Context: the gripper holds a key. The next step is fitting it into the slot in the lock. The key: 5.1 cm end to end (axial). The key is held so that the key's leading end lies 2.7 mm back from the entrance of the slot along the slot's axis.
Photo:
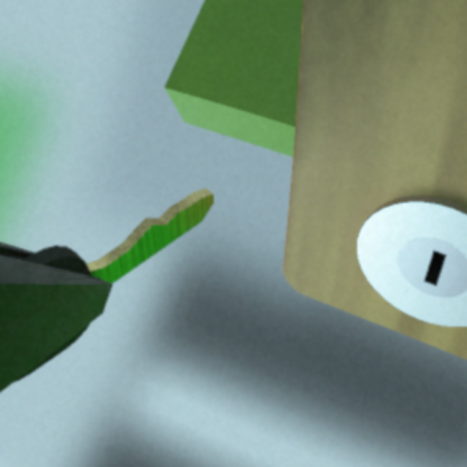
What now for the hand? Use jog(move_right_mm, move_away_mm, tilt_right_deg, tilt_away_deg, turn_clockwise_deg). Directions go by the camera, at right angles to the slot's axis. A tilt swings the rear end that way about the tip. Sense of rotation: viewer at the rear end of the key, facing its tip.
jog(40.9, -9.1, 20, -8, 0)
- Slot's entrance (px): (435, 268)
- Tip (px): (209, 195)
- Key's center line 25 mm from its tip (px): (99, 270)
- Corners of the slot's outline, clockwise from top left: (433, 249), (446, 254), (436, 286), (423, 281)
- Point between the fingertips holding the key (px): (73, 282)
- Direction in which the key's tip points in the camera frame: [0.80, -0.54, 0.24]
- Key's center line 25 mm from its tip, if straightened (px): (141, 293)
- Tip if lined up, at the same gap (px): (430, 279)
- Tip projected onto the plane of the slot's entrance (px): (216, 185)
